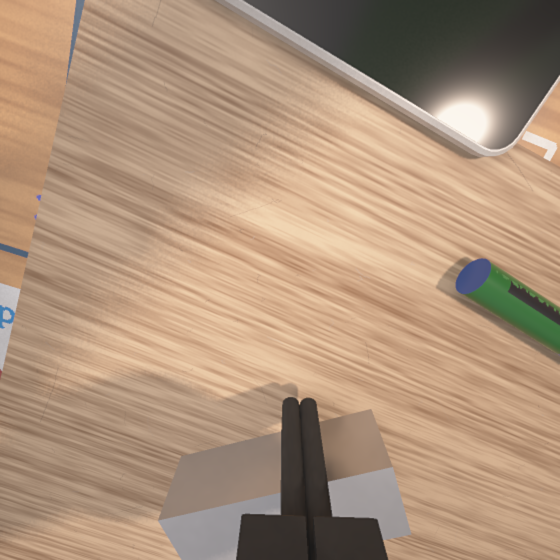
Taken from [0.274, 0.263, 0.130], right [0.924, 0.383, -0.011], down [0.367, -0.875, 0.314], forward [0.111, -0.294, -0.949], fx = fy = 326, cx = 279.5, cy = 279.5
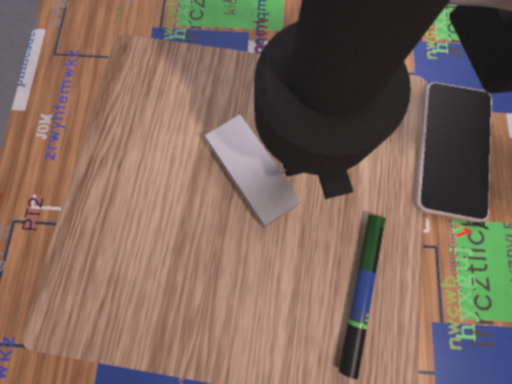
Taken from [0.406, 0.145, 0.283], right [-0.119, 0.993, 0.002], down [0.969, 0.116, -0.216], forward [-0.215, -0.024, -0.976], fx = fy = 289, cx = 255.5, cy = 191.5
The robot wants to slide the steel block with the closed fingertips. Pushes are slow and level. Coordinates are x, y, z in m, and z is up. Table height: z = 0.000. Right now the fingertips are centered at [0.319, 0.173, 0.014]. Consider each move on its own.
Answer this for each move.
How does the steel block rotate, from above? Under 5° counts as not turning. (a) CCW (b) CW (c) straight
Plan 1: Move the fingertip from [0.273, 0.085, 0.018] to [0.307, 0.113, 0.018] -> c
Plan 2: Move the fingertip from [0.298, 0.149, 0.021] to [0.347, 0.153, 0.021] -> b
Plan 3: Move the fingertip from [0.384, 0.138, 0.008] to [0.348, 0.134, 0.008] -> a
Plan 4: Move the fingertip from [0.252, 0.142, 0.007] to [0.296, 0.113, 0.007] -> a
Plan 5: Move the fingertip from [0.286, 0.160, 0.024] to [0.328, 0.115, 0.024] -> a
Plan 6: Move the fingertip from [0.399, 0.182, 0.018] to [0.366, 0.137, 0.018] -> b
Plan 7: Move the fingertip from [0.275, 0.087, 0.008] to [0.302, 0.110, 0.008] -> c
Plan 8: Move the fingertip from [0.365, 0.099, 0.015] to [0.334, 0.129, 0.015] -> c
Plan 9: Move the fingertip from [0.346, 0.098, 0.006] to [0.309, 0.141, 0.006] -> b
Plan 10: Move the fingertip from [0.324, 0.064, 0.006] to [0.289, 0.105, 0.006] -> b
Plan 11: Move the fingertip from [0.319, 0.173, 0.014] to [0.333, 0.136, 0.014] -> b
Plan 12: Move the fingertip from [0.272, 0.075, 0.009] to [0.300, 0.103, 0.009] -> c
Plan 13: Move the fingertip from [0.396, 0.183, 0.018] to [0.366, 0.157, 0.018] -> c
